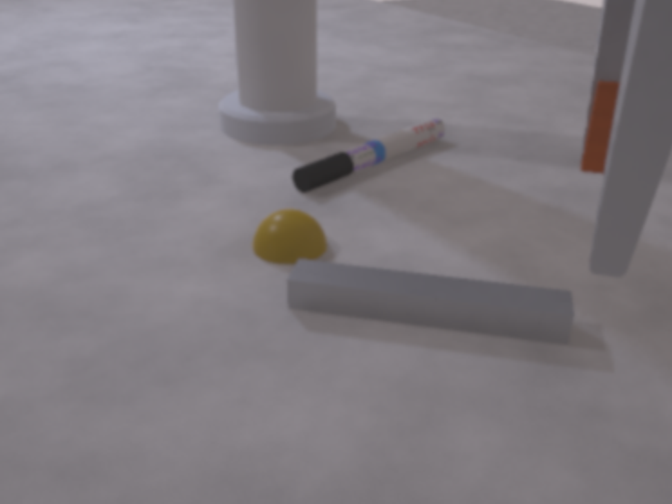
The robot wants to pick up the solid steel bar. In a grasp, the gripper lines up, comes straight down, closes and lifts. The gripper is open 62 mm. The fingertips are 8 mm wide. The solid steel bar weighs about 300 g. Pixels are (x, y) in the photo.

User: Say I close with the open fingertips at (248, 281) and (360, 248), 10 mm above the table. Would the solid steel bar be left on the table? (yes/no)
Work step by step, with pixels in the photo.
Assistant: Way in: clear.
The fingers overlap it by 5 mm from their tips.
They only catch its edge, so the first finger pushes it aside.
Answer: yes
